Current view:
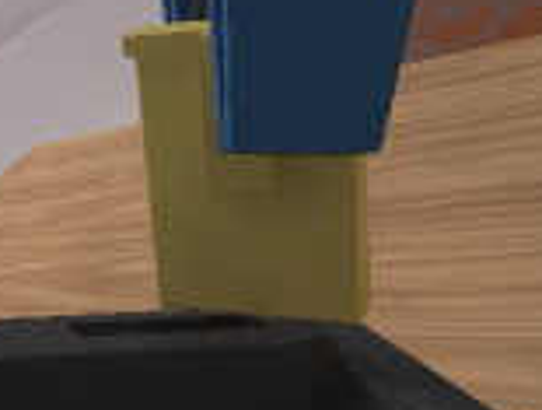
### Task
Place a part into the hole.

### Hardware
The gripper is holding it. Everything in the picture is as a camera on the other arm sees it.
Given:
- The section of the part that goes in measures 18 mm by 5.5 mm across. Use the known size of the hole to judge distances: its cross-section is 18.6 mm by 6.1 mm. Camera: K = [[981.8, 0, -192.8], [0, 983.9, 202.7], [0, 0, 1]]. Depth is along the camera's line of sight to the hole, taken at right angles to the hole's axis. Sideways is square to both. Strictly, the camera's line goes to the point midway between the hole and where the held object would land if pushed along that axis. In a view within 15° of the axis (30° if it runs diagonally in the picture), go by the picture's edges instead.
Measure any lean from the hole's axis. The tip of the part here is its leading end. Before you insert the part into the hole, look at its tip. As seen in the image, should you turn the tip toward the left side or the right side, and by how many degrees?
The left side, 3.4 degrees

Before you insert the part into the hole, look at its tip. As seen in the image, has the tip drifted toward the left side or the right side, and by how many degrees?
The right side, 3.4 degrees

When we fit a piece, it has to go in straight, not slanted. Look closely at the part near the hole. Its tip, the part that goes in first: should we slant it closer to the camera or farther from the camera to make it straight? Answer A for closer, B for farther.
A

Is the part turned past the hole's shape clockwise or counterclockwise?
clockwise

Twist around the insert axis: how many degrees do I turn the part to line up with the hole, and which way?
41.1°, counterclockwise

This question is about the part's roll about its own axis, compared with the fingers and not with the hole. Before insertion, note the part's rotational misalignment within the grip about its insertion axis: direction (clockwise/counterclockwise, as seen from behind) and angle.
Clockwise, 28.3°

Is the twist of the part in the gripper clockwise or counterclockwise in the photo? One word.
clockwise

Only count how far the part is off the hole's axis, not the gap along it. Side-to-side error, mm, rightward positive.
9 mm

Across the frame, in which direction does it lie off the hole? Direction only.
right

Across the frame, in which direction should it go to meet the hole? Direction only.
left
